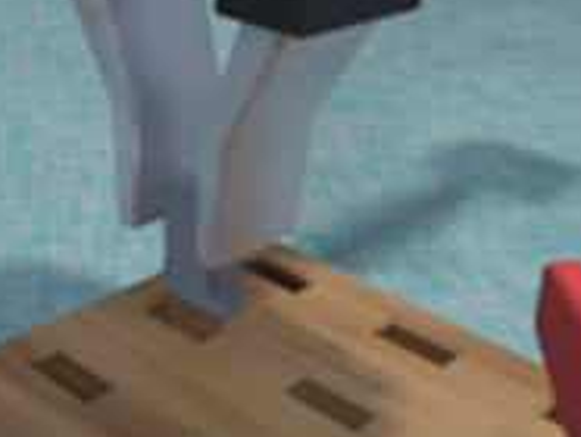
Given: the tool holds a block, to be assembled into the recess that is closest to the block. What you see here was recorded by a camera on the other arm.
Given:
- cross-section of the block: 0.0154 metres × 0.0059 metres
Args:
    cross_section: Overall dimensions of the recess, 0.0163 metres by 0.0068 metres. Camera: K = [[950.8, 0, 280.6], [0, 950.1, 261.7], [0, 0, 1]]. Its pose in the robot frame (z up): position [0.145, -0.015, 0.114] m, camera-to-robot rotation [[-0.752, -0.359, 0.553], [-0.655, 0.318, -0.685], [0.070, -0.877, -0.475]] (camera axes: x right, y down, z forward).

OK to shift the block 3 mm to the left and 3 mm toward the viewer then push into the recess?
Not yet. Swing the block's back end 2.4° away from the viewer, pivoting on its lower end. Then make that move, and push it straight in.
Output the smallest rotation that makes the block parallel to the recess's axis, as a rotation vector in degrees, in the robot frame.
[1, 3, 0]
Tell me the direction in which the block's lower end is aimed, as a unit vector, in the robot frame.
[0.05, -0.01, -1.00]
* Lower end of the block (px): [199, 297]
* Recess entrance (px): [184, 316]
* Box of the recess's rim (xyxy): [143, 295, 225, 339]
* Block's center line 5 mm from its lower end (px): [200, 276]
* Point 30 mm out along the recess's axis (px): [187, 178]
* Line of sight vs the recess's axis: 58.1°
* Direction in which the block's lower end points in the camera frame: [-0.10, 0.86, 0.51]
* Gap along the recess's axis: 3 mm
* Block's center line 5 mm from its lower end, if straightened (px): [200, 276]
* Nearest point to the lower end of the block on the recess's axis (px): [184, 305]
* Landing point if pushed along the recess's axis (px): [199, 308]
